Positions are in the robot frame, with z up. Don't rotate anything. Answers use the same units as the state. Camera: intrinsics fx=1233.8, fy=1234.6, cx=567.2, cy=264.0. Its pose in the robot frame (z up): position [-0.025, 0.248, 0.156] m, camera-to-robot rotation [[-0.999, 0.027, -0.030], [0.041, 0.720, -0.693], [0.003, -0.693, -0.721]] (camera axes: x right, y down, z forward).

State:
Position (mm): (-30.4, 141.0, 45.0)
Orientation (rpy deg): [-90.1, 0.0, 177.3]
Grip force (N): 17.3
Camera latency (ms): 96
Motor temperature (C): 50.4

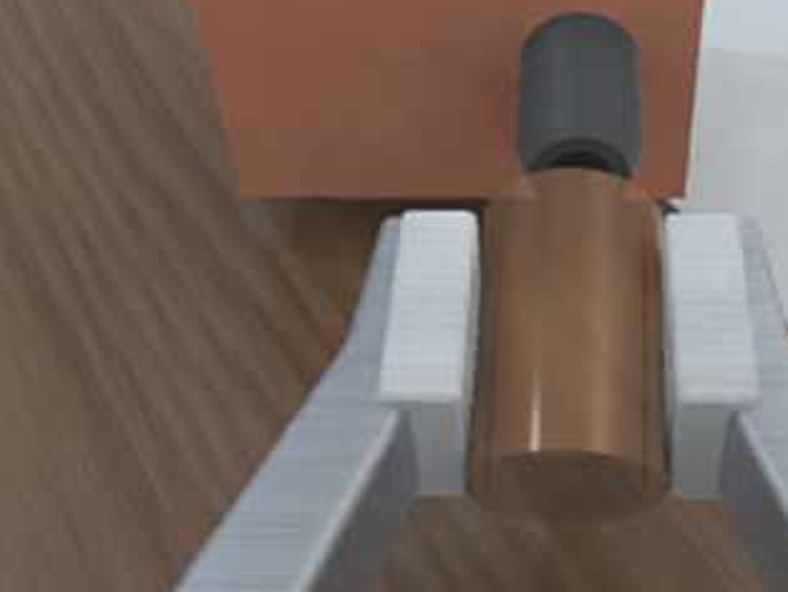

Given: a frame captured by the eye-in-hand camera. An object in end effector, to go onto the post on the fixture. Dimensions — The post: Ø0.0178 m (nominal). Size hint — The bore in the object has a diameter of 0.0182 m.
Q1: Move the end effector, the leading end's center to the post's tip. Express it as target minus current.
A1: (-1.3, -10.7, -2.3)

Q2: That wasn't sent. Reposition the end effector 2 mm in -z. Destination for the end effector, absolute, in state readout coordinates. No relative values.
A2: (-30.4, 141.0, 43.0)
